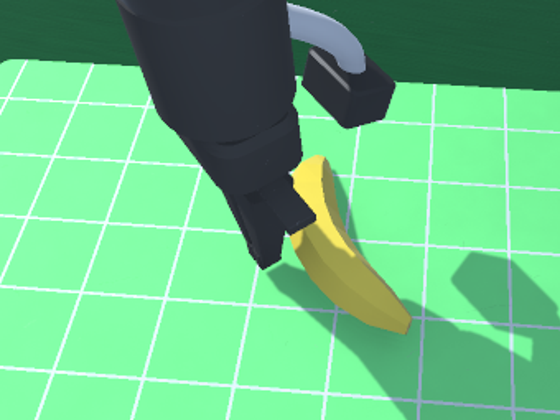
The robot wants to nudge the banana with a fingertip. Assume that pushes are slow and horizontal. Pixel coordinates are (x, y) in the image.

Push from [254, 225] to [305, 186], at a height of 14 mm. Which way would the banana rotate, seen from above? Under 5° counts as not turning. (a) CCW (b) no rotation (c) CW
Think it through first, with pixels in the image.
In the image, it goes mostly right.
The center of mass is at [330, 240].
The push's line passes above the center of mass.
Pushing right, above the center of mass, turns it clockwise.
Answer: c
